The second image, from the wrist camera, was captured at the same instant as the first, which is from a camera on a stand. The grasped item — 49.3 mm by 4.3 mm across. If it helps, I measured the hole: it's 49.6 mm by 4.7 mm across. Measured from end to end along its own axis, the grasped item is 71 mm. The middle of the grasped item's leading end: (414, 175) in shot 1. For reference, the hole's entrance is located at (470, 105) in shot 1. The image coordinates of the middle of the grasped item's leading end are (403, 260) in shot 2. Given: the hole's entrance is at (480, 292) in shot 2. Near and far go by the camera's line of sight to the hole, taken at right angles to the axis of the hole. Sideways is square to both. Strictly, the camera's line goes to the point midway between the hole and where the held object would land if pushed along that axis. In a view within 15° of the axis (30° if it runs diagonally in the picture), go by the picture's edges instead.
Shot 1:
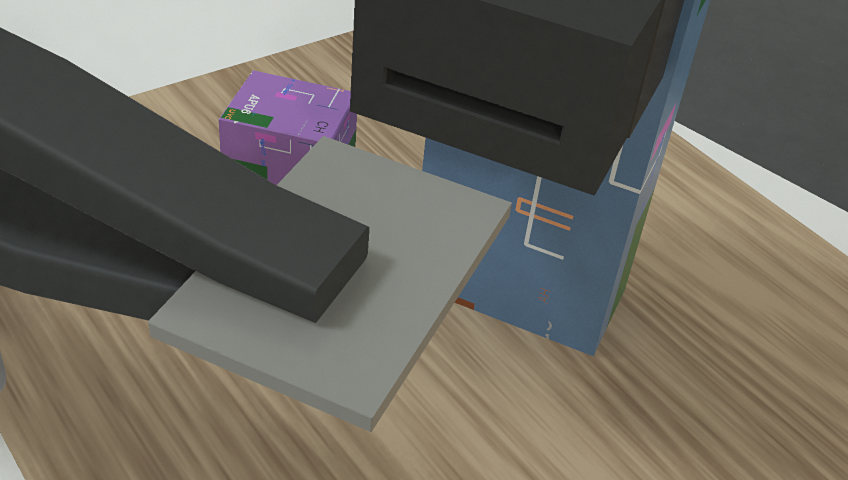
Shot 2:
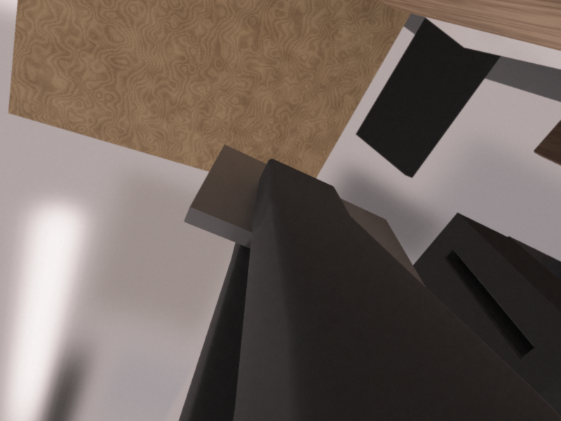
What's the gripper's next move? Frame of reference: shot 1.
It's lined up and straight, so guide it straight in.
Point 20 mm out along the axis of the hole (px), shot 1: (439, 145)
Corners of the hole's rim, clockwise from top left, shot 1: (385, 69), (561, 127), (558, 142), (384, 84)
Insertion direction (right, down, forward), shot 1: [0.42, -0.58, 0.70]
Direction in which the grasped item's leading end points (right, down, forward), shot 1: [0.42, -0.58, 0.69]
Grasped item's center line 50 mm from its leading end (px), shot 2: (271, 202)
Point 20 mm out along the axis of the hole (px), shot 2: (436, 274)
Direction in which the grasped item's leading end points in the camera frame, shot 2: [0.90, 0.39, 0.21]
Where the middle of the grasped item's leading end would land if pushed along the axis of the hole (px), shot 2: (480, 293)
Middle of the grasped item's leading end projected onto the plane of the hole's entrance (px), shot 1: (470, 105)
